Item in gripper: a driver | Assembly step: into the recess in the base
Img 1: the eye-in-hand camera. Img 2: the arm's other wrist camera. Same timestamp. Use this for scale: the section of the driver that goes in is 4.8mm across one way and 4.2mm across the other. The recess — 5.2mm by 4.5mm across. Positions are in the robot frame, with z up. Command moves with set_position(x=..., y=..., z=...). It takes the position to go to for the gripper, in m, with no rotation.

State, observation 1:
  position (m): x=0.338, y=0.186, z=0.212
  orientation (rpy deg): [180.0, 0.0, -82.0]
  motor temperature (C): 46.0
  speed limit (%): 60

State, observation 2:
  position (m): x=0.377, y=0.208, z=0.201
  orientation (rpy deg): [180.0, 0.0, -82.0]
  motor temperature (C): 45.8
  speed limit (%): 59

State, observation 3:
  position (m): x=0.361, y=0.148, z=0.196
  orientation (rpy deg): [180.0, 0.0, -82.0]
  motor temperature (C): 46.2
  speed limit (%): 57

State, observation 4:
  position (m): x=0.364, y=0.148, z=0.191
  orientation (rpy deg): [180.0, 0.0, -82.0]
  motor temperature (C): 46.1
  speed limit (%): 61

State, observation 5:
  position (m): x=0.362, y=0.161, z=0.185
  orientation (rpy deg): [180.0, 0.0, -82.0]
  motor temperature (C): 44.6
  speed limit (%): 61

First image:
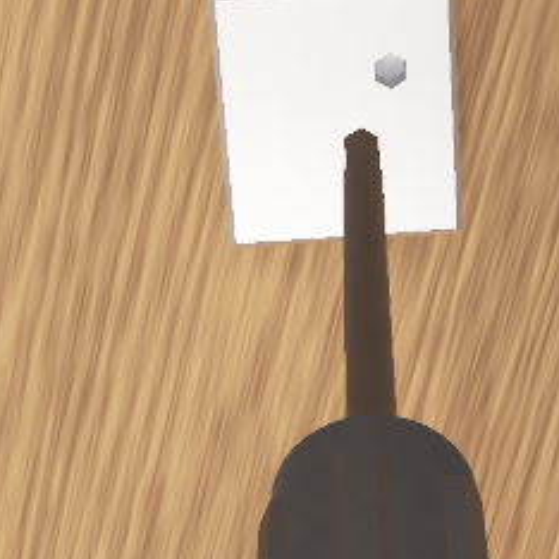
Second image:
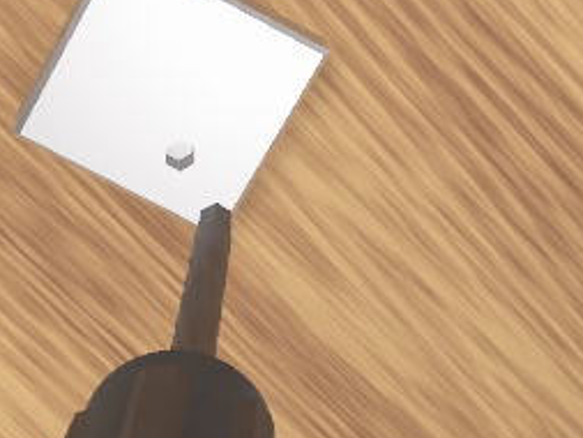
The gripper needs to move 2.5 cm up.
set_position(x=0.362, y=0.161, z=0.210)
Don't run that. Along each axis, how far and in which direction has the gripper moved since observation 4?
x=-0.002, y=0.013, z=-0.006
